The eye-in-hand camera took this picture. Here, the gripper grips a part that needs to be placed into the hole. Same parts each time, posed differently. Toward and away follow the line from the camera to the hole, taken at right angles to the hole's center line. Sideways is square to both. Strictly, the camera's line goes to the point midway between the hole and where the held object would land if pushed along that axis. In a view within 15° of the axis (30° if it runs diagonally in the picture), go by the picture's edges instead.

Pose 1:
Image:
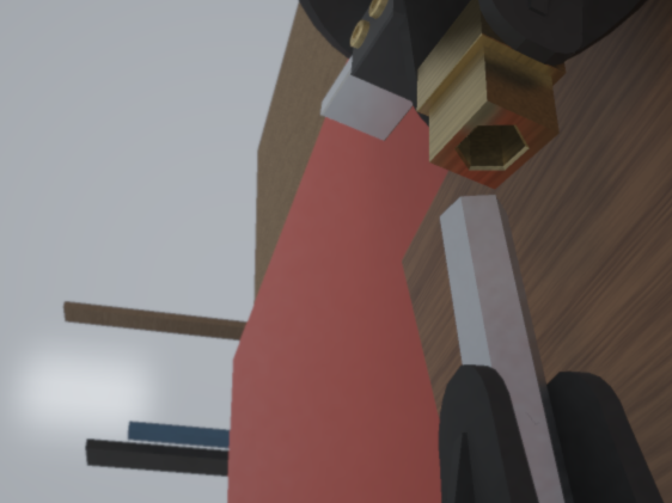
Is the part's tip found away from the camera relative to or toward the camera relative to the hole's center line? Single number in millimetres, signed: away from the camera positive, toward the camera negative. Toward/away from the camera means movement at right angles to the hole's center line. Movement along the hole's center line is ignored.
2.0

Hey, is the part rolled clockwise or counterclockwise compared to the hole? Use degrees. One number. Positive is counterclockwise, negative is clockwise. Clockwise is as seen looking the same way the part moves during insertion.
-2
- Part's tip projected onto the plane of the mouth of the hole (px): (470, 160)

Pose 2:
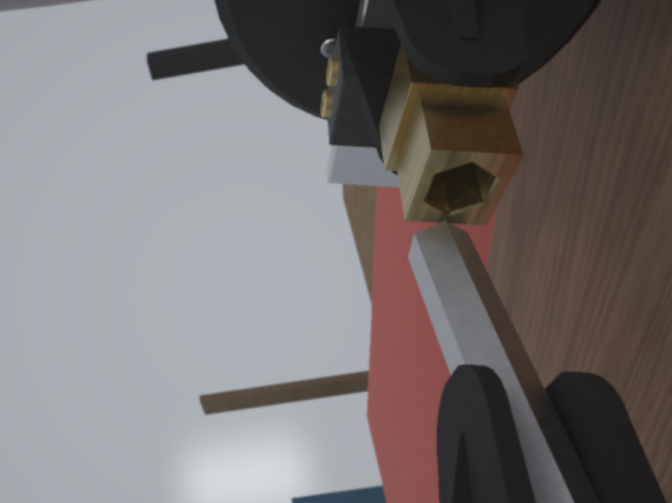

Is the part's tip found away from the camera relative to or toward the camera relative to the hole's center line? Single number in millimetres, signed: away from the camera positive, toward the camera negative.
9.4

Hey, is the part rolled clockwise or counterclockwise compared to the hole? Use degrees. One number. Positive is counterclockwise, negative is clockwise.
2
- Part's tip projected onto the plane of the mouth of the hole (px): (435, 238)

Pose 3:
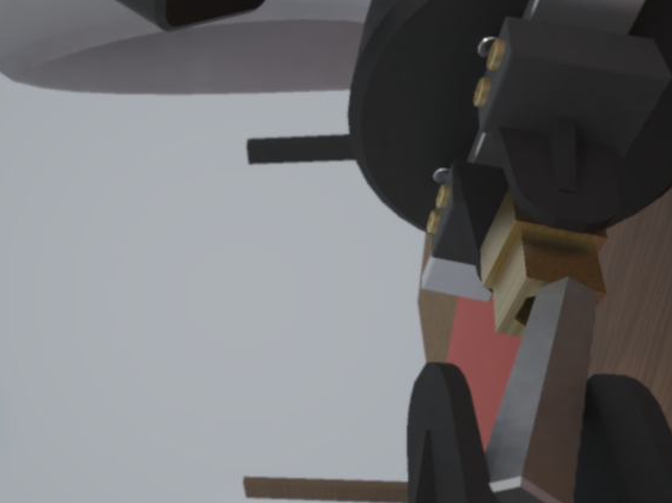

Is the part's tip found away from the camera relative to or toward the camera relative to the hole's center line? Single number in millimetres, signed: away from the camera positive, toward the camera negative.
-5.6

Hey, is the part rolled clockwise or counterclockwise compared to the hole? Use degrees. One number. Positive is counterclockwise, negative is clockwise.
20
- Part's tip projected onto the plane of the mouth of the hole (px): (564, 288)
